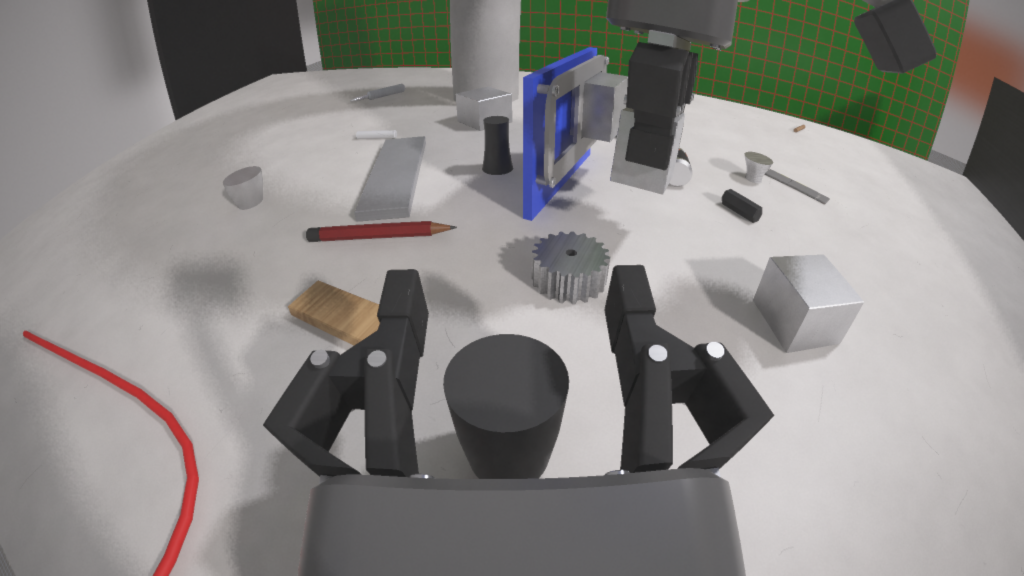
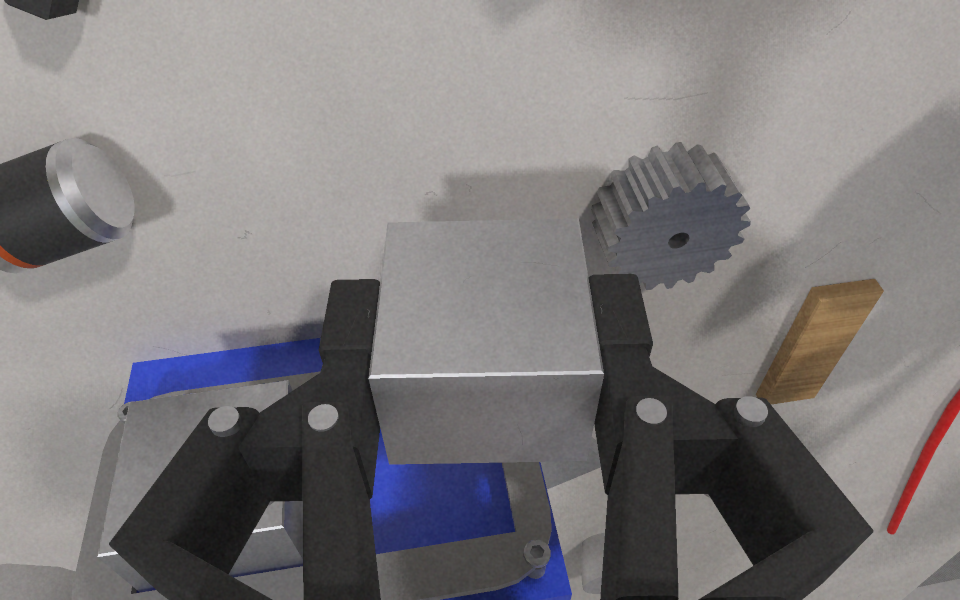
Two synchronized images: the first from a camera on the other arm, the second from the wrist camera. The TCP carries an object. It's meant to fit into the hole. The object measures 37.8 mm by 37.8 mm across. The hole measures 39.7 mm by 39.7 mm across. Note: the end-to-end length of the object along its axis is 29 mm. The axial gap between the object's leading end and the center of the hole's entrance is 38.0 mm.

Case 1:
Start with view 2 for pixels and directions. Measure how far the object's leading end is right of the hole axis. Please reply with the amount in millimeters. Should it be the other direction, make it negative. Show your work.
Leading end at (486, 383), hole at (424, 468)
Gap along the axis ≈ 38.0 mm
Pushed straight in, it lands at (487, 467)
Its miss has a component of 63.3 px right
Scale that way ≈ 3.96 px/mm
Offset = 63.3 / 3.96 = 16.0 mm
Answer: 16.0
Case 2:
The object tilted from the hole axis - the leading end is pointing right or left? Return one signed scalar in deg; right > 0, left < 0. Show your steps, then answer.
Leading end at (486, 383)
20 mm back along its center line: (485, 320)
If it were straight, that would be at (485, 322)
The difference has a component of 0.2 px right
At about 5.31 px/mm, that's 0.2 / 5.31 = 0.0 mm
Its tail end leans asin(0.0 / 20) = 0° that way
Answer: 0
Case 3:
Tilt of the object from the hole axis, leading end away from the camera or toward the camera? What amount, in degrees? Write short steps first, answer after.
Leading end at (486, 383)
20 mm back along its center line: (485, 320)
If it were straight, that would be at (485, 322)
The difference has a component of 2.0 px away from the camera
At about 4.14 px/mm, that's 2.0 / 4.14 = 0.5 mm
Its tail end leans asin(0.5 / 20) = 1° that way, so its leading end points toward the camera
Answer: 1° toward
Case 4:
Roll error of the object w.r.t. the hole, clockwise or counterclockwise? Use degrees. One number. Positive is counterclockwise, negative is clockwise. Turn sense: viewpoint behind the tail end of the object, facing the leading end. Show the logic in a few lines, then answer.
Across its leading end, its midline runs from (396, 384) to (576, 381)
Matched to the hole, that would run from (396, 395) to (573, 370)
So it's rolled about 8° clockwise
Answer: -8
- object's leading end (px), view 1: (623, 139)
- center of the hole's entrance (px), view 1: (567, 123)
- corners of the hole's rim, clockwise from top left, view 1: (556, 99), (579, 84), (576, 143), (554, 165)
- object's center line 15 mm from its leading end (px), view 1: (650, 145)
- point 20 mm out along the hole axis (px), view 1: (599, 129)
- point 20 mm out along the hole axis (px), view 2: (417, 428)
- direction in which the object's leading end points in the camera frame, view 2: [0.02, 0.67, 0.75]
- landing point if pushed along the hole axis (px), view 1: (557, 127)
